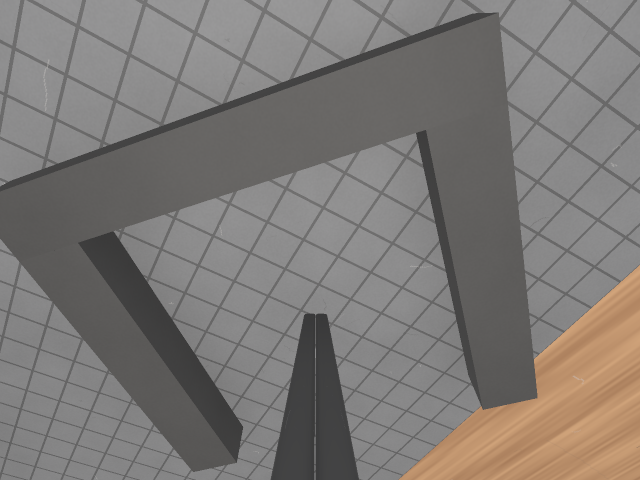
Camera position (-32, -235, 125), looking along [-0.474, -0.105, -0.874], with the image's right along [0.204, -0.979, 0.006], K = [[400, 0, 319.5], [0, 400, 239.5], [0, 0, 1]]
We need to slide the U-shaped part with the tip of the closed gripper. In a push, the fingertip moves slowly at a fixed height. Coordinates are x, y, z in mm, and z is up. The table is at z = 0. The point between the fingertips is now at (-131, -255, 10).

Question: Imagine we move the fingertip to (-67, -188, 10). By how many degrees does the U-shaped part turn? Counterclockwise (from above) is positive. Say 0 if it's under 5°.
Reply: 0
